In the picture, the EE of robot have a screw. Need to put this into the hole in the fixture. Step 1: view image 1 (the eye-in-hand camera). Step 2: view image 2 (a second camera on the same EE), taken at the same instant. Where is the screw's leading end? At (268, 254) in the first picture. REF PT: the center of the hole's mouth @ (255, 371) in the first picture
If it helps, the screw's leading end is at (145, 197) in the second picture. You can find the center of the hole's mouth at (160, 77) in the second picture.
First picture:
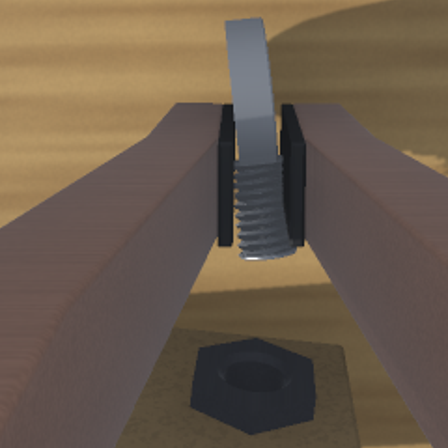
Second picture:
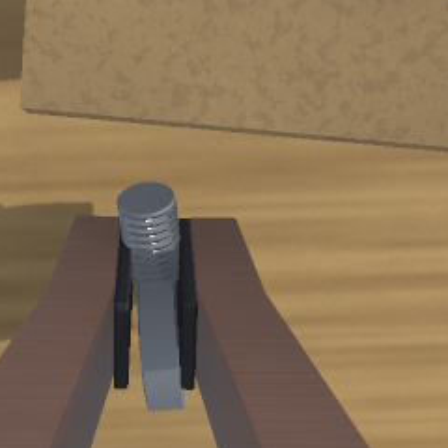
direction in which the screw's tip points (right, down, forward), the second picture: [-0.10, -0.85, -0.51]
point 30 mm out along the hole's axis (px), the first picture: (274, 198)
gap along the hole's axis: 20.4 mm
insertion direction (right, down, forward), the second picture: [0.11, -0.94, -0.33]
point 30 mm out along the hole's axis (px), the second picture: (140, 250)
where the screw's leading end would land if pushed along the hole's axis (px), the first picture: (255, 370)
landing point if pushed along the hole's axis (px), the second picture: (159, 77)

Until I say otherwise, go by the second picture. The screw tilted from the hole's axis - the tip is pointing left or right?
left

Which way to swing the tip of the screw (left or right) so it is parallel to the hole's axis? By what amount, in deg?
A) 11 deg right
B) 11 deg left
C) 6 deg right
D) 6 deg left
A

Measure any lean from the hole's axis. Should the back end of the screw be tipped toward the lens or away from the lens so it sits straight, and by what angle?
Toward the lens, 12°

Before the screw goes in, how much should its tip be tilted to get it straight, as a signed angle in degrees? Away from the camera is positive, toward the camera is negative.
+12°
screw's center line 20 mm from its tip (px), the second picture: (157, 290)

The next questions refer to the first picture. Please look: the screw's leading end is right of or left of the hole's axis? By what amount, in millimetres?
0.0 mm

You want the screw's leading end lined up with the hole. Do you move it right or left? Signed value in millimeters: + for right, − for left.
0.0
